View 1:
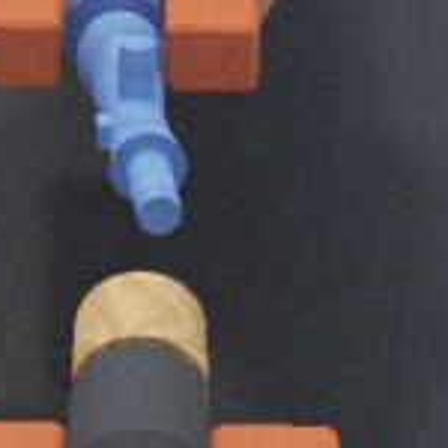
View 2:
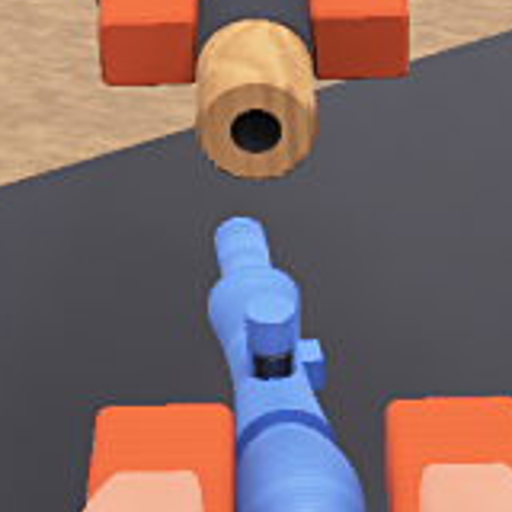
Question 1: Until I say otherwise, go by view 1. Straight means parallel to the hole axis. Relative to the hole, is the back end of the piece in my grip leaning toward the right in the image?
No

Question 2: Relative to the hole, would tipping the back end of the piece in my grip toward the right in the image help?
Yes

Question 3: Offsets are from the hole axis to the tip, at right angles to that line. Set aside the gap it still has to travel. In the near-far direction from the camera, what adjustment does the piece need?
Move it farther from the camera.

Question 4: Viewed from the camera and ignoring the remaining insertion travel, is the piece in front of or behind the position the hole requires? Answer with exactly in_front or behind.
in_front

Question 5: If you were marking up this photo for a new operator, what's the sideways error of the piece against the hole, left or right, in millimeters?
Right, 1.5 mm
